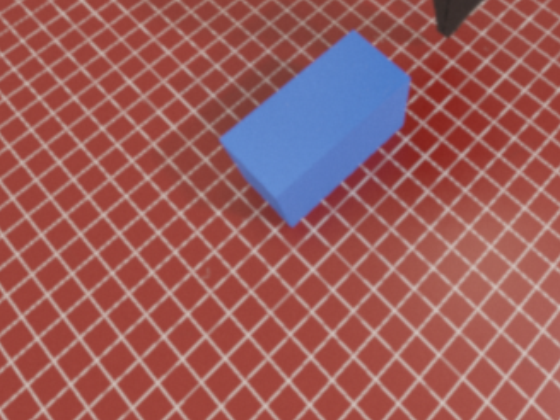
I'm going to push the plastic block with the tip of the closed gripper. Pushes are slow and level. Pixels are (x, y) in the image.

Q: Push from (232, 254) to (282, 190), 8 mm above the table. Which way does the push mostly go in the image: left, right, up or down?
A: up

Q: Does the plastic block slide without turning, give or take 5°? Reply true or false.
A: true
